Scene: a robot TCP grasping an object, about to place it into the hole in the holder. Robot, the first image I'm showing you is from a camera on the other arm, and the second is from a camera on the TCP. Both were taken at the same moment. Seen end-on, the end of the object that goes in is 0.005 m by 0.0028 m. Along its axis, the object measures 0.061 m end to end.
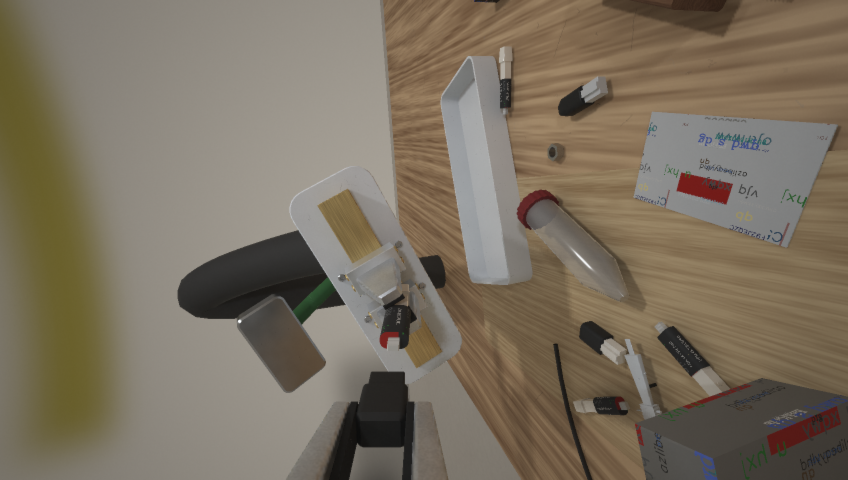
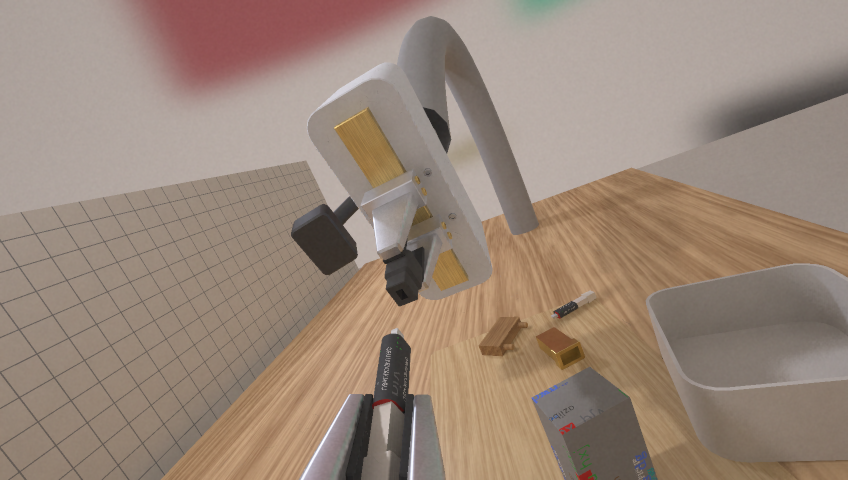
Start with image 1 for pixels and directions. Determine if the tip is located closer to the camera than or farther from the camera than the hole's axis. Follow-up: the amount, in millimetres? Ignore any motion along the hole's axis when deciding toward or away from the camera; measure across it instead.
0 mm
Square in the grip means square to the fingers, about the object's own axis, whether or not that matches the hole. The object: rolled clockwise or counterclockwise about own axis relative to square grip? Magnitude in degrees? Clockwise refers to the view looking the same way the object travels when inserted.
Counterclockwise, 28°
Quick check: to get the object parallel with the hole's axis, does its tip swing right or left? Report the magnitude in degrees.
0°
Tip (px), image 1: [392, 348]
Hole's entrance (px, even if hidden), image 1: [388, 382]
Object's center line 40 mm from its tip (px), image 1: [399, 306]
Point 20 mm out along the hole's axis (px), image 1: [392, 351]
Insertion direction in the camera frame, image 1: [0.00, 0.27, -0.96]
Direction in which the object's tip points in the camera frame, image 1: [0.00, 0.27, -0.96]
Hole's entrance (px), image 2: [401, 294]
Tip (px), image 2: [397, 332]
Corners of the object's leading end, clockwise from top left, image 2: [391, 329], [397, 327], [403, 335], [397, 337]
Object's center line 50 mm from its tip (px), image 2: [384, 468]
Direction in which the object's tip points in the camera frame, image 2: [0.02, -0.54, 0.84]
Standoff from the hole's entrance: 23 mm
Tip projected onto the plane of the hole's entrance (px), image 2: [401, 294]
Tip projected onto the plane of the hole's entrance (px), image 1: [387, 382]
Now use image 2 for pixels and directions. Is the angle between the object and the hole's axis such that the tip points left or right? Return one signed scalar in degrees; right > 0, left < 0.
0
